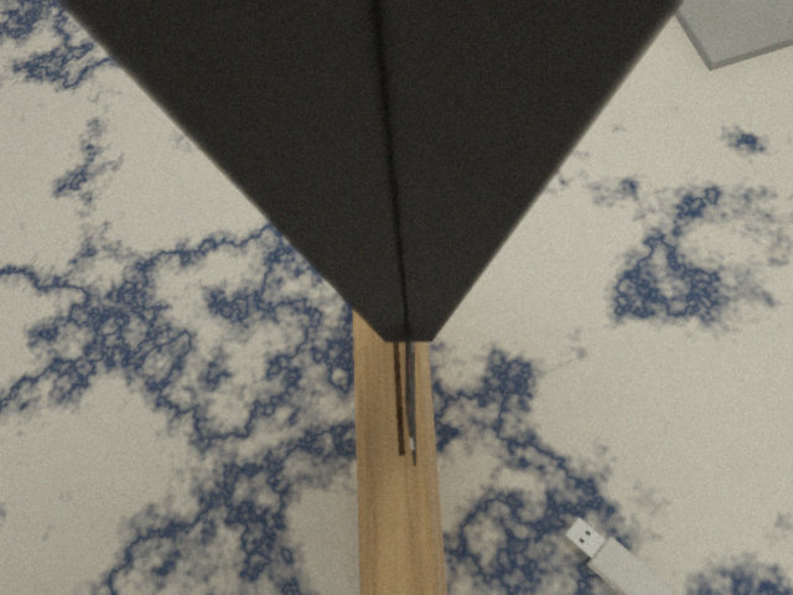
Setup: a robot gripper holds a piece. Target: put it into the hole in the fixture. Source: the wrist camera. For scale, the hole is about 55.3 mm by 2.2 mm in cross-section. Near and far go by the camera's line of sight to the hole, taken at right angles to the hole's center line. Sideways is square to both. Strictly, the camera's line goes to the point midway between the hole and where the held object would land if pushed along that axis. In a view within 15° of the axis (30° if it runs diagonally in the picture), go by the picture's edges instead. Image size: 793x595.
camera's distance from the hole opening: 24.8 cm
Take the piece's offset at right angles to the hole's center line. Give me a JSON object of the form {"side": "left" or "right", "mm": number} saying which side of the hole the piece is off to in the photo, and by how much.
{"side": "right", "mm": 4.1}
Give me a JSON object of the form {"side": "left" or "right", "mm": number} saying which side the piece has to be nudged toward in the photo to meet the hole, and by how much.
{"side": "left", "mm": 4.1}
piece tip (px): (414, 386)
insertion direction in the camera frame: [0.15, 0.41, 0.90]
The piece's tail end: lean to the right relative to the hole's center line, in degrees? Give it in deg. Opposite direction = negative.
+4
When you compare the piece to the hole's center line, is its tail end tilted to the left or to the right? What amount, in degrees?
right, 4°
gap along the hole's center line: 8.2 mm
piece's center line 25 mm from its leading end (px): (412, 366)
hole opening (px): (397, 378)
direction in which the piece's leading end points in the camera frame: [0.04, 0.37, 0.93]
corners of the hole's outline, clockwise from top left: (391, 309), (396, 309), (405, 454), (398, 455)
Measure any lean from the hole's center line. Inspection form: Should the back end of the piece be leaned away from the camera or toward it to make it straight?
The back end should be leaned 5° away from the camera.
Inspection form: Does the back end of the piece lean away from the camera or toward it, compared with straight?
The back end leans 5° toward the camera.
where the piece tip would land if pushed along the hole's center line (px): (417, 393)
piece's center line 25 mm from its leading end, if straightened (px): (403, 362)
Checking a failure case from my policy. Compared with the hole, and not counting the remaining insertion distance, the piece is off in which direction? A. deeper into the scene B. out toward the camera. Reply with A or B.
B
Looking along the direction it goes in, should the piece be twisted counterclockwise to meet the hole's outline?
Yes.
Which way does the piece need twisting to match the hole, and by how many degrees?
Counterclockwise, 3°
